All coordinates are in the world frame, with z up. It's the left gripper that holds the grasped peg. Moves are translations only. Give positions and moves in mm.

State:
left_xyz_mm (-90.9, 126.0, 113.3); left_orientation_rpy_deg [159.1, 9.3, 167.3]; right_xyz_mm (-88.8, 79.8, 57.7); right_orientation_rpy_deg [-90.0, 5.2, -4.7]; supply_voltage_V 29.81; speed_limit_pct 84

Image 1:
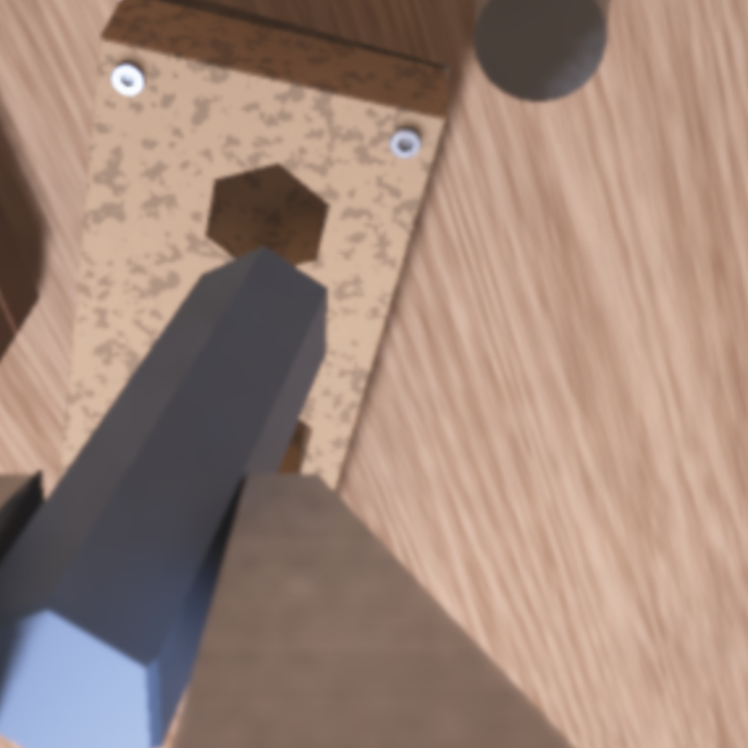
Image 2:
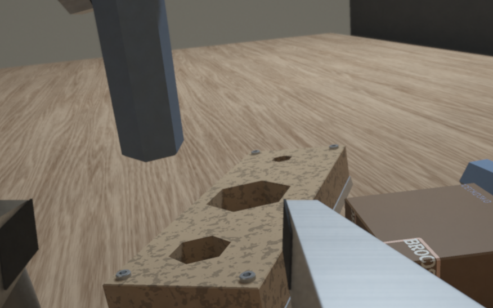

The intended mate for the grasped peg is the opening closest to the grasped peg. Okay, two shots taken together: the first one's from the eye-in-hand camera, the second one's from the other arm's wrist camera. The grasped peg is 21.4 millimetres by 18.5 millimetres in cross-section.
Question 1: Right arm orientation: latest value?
[-90.0, 5.2, -4.7]
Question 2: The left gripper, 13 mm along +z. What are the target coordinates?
(-90.9, 126.0, 126.3)
